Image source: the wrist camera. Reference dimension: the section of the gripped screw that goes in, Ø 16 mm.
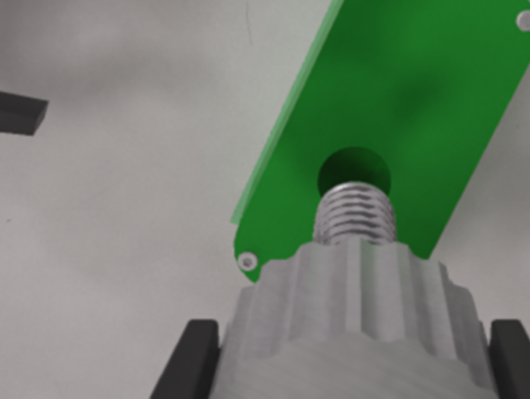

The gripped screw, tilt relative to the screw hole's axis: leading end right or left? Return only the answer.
Right
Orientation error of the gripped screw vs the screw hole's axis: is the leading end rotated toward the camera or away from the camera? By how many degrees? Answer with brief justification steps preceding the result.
If it were straight, the gripped screw would be seen about 27° from end-on
It's seen about 37° from end-on
Its rear end leans 37 - 27 = 10° away from the camera, so its leading end points toward the camera
Answer: Toward, 10°
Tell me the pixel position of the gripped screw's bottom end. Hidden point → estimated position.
(355, 213)
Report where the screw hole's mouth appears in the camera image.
(354, 182)
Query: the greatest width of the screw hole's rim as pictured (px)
74 px
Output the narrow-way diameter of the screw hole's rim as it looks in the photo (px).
70 px
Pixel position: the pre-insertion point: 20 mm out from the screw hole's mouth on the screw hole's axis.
(358, 225)
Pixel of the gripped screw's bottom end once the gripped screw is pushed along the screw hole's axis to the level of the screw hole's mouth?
(352, 181)
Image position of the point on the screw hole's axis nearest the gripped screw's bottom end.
(357, 214)
